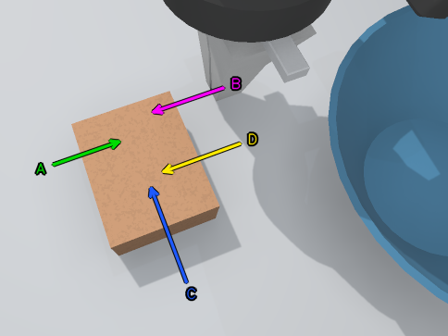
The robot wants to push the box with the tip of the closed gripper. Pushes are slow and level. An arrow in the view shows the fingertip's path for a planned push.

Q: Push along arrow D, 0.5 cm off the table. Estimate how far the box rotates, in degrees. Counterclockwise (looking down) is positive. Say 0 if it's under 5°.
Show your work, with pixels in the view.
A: The push goes from [239, 143] to [163, 171].
In the view, it goes mostly left.
The center of mass is at [144, 172]. Projected to the push's height, it's at [146, 177].
The push's line passes through the center of mass.
Pushing left, through the center of mass, slides it with almost no turn.
Answer: 0
